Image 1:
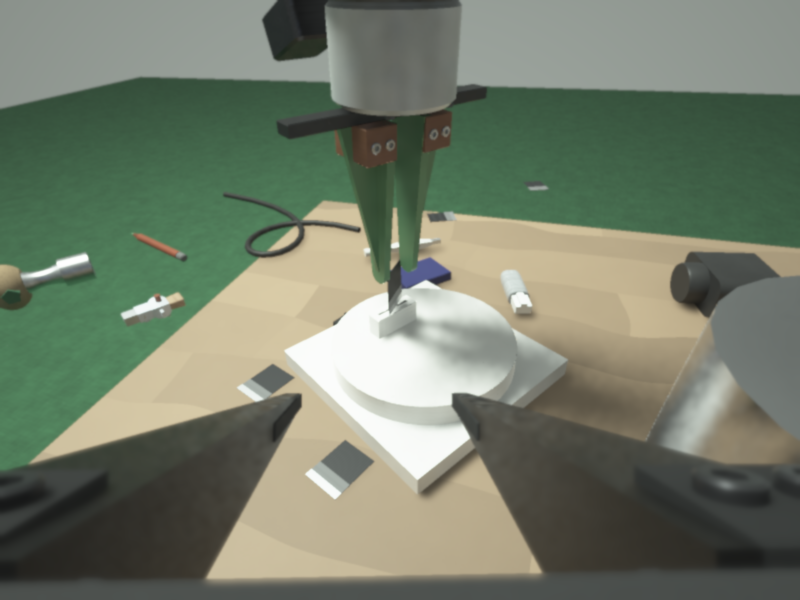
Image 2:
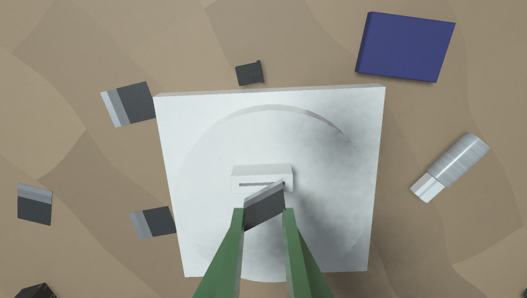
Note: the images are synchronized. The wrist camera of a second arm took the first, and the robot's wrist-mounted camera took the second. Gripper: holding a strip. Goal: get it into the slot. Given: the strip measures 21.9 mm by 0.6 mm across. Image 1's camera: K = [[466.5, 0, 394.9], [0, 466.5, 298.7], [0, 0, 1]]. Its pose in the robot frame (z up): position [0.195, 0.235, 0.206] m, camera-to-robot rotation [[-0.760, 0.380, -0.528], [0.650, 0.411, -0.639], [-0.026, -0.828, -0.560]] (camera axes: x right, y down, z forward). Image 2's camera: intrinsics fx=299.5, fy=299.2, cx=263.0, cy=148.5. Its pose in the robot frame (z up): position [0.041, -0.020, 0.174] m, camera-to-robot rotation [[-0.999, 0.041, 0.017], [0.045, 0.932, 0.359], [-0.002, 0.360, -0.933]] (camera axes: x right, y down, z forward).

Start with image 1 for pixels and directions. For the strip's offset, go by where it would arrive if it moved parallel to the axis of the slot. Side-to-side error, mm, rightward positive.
1.5 mm
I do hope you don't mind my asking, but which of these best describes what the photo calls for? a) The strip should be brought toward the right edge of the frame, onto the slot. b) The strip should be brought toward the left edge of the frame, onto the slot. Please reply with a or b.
b
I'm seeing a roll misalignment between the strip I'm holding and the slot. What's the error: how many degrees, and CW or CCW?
28.7° CCW
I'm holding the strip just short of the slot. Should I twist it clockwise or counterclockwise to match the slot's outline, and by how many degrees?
Clockwise, 28.7 degrees.
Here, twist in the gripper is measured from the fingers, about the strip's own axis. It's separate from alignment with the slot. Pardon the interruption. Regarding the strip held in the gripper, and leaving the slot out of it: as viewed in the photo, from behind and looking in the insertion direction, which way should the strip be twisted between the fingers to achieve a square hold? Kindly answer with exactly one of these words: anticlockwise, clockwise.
clockwise
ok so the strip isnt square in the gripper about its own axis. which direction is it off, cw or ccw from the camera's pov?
ccw
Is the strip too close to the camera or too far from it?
Too close
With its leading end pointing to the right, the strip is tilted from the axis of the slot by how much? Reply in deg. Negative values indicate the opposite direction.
0.0
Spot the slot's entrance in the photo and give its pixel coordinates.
[392, 307]
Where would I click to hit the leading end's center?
[395, 306]
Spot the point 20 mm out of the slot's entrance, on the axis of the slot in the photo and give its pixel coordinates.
[391, 279]
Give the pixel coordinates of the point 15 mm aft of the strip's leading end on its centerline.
[394, 285]
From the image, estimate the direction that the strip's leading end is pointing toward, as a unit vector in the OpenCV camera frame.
[0.03, 0.83, 0.56]
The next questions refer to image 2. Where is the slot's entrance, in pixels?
[261, 184]
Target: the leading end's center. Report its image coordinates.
[262, 189]
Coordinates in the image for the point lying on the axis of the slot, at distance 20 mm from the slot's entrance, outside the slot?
[261, 205]
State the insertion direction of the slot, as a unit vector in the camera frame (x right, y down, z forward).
[0.00, -0.36, 0.93]
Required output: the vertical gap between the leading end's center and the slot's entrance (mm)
1.5
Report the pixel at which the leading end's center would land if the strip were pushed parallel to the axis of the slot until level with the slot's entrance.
[262, 187]
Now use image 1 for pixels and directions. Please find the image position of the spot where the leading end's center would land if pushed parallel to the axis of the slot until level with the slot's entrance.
[395, 308]
